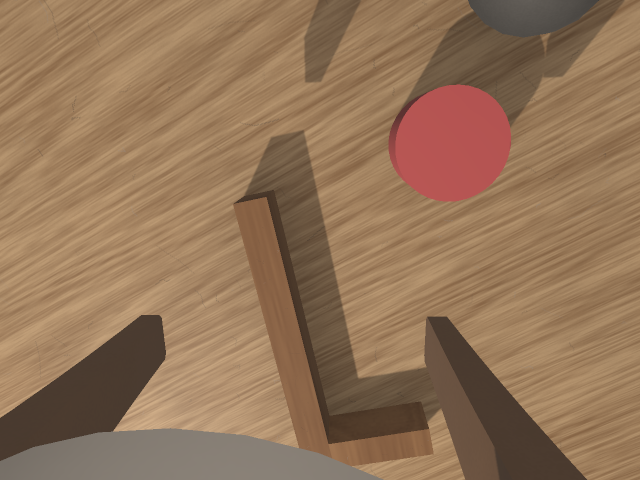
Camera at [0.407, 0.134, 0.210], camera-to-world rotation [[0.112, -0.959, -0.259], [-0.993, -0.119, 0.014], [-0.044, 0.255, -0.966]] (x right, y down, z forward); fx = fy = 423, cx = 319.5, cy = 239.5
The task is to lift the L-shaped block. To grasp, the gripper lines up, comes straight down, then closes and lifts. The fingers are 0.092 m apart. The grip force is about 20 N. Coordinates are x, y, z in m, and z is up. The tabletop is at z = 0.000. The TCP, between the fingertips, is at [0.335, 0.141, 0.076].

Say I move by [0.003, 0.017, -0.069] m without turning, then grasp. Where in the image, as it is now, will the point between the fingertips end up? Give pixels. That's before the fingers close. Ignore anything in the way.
[274, 262]

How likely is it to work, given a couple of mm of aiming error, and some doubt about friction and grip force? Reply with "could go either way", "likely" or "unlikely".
likely
